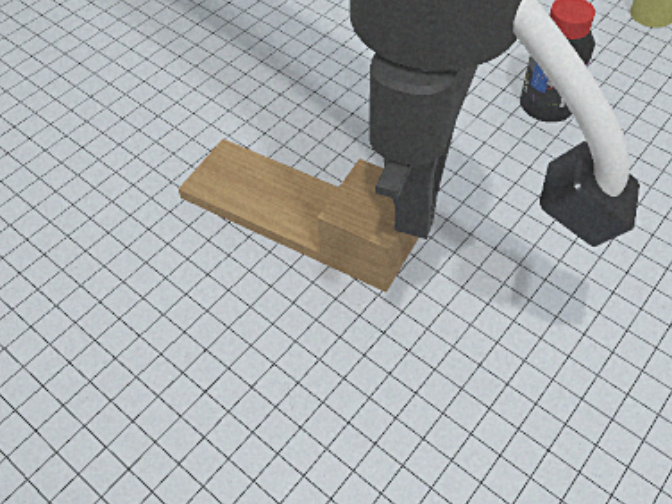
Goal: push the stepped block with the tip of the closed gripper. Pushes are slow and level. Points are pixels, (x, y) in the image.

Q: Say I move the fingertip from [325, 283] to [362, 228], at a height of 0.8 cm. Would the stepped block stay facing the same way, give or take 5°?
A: No
